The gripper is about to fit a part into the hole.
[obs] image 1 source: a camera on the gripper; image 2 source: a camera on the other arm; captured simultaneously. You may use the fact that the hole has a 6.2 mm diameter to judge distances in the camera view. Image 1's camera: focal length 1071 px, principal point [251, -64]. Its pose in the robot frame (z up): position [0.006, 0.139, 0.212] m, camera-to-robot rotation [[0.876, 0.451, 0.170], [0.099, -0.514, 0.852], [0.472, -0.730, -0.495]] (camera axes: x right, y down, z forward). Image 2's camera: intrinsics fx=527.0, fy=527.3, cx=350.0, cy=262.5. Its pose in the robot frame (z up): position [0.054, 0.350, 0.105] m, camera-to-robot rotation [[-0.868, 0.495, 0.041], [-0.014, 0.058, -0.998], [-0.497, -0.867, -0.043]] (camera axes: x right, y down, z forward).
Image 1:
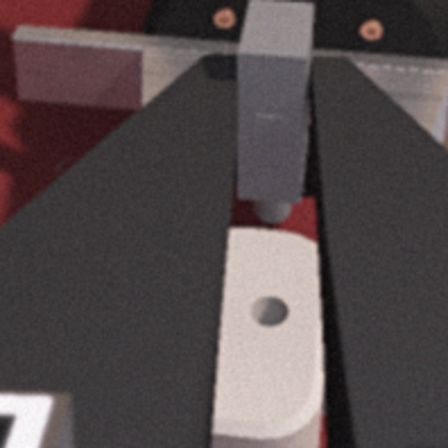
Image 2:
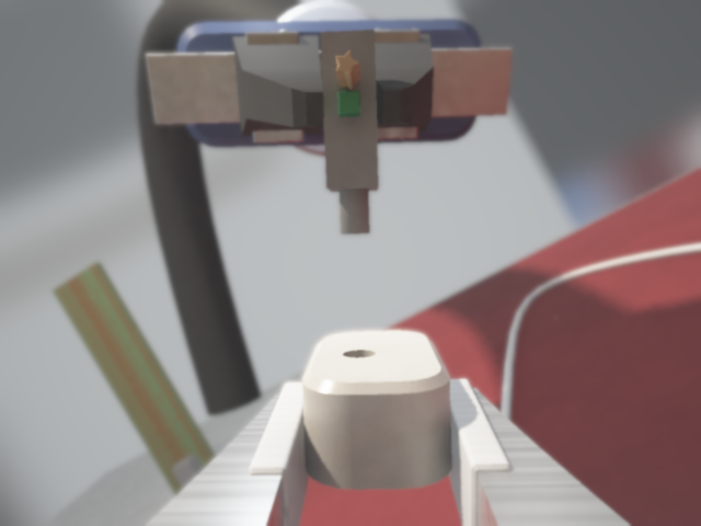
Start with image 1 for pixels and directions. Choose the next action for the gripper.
It's lined up and straight, so guide it straight in.
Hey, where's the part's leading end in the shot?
[272, 210]
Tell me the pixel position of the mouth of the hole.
[269, 311]
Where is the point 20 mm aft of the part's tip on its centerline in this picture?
[275, 105]
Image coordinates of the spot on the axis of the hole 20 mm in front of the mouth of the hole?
[272, 219]
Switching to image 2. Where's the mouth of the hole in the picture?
[359, 353]
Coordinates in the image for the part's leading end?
[355, 234]
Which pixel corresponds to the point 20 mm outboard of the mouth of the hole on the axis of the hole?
[355, 244]
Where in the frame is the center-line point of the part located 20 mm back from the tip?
[351, 121]
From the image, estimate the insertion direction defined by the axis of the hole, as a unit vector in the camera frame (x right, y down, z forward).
[0.03, 1.00, 0.07]
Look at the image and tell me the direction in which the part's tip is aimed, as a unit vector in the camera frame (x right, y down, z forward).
[0.03, 1.00, 0.07]
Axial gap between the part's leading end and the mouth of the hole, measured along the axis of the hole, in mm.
21.9 mm
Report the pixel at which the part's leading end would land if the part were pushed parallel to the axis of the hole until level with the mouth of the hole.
[359, 353]
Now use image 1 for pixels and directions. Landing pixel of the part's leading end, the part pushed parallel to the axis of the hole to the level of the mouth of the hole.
[269, 311]
